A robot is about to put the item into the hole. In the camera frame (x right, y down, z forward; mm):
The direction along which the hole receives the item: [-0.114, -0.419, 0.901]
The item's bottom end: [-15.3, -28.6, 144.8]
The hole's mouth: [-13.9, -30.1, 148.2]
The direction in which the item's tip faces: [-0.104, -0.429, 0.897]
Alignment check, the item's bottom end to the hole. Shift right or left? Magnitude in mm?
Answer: Right, 1.8 mm
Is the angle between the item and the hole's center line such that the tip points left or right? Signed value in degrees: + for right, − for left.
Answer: 1
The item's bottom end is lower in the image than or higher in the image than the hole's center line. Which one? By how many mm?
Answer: Higher, 0.1 mm
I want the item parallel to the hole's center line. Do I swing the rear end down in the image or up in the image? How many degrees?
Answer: Up, 1 deg
